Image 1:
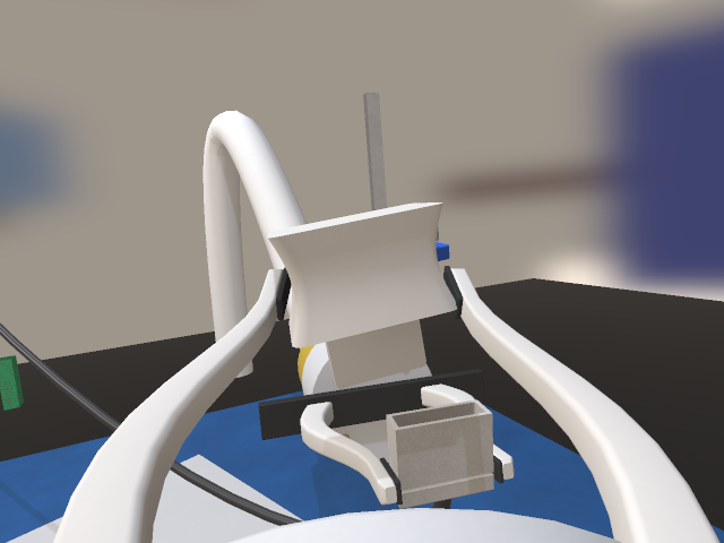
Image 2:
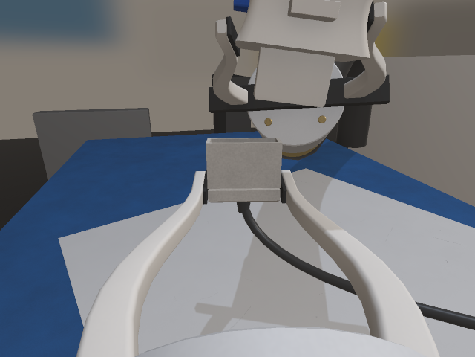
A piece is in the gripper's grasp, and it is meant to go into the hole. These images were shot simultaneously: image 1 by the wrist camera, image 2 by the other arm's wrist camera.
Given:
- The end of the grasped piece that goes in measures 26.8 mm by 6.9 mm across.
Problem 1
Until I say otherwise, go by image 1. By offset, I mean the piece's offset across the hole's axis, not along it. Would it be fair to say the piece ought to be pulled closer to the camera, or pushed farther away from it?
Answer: pushed

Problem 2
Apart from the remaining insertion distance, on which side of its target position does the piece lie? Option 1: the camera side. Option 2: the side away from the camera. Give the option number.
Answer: 1

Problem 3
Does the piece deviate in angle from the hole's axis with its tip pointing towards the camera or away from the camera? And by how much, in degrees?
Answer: away, 2°

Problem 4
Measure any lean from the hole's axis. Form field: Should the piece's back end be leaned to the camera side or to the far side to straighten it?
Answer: The back end should be leaned 2° to the far side.

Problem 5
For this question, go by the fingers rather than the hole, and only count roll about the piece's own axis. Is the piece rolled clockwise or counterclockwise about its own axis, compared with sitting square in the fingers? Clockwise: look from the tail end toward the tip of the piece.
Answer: counterclockwise

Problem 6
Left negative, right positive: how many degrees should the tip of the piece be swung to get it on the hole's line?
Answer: -7°

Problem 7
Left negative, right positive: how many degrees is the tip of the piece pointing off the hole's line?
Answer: 7°

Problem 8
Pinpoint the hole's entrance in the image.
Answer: (438, 414)

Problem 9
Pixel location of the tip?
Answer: (379, 373)

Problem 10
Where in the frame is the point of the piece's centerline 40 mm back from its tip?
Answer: (353, 237)

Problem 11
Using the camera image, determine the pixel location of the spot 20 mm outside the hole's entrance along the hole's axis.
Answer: (435, 349)

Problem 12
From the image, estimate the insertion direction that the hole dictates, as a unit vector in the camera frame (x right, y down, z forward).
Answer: [0.07, 0.99, 0.15]

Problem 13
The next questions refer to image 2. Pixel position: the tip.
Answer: (287, 102)

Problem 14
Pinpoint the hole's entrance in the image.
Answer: (243, 140)

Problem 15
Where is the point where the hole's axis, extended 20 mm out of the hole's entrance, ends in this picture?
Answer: (243, 88)

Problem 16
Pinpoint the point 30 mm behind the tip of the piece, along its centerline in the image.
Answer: (302, 15)

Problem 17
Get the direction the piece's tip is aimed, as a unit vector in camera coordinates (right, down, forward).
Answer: [-0.12, 0.94, 0.33]

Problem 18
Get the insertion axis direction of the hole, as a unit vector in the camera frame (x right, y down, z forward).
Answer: [0.00, 0.94, 0.33]

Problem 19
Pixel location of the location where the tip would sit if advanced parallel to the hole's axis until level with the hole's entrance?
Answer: (285, 140)

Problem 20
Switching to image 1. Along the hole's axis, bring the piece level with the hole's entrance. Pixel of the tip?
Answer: (382, 421)
